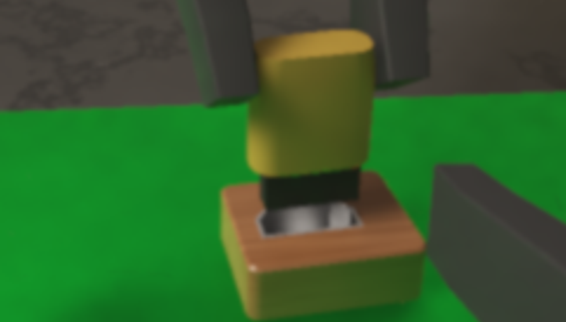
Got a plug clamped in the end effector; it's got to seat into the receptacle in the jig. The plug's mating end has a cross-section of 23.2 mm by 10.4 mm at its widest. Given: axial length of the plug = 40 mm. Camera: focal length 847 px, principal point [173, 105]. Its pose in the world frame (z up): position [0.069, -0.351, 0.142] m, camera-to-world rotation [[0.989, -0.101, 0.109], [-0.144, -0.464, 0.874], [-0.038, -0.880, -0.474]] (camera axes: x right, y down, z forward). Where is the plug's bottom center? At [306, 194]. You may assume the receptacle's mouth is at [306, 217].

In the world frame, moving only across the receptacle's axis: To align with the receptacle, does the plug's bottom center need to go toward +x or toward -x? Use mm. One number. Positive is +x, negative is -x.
0.3
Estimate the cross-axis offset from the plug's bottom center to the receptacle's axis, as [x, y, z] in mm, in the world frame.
[0.3, 0.1, 0.0]
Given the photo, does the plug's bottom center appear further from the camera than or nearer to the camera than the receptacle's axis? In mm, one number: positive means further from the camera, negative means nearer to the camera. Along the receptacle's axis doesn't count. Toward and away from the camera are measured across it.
-0.2
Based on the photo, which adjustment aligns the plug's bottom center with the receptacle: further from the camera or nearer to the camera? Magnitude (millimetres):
0.2 mm further
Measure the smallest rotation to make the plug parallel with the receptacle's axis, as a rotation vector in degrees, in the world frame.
[0, 0, 0]
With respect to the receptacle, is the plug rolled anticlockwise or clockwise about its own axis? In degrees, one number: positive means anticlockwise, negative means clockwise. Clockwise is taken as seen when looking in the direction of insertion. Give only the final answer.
0
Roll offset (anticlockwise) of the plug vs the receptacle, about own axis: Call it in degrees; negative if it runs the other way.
0
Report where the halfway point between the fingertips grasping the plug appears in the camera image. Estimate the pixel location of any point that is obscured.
[312, 93]
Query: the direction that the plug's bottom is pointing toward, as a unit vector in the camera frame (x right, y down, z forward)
[0.04, 0.88, 0.47]
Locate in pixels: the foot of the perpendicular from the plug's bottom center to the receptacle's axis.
[307, 193]
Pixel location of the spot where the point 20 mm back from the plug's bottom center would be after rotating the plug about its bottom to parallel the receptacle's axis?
[309, 123]
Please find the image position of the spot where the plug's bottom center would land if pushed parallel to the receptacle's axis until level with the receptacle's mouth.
[305, 217]
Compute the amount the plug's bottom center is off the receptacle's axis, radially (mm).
0.3
